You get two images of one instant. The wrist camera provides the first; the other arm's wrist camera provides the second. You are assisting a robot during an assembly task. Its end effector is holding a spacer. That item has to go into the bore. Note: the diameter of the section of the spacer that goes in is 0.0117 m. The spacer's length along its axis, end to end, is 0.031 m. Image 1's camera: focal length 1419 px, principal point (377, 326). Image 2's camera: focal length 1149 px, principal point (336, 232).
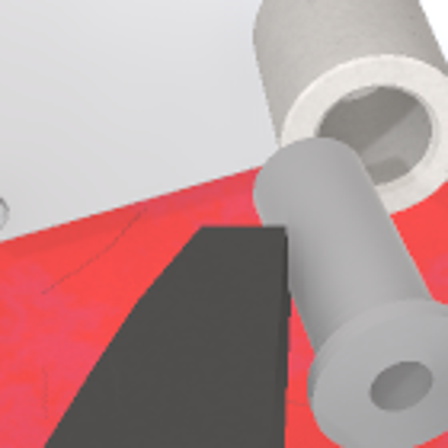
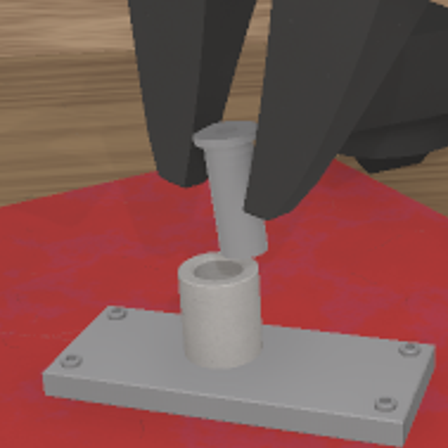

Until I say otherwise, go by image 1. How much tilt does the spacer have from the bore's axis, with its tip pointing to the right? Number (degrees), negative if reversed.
-6
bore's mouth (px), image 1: (376, 141)
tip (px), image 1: (309, 186)
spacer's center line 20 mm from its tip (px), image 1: (365, 308)
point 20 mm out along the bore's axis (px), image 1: (415, 256)
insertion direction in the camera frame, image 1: [-0.19, -0.64, 0.74]
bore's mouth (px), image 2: (218, 268)
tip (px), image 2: (244, 250)
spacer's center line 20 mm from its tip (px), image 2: (232, 173)
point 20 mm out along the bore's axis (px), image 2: (212, 194)
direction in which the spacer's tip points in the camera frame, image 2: [0.11, 0.93, 0.36]
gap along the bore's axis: 7 mm
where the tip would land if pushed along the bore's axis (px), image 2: (245, 273)
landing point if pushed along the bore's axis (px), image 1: (300, 151)
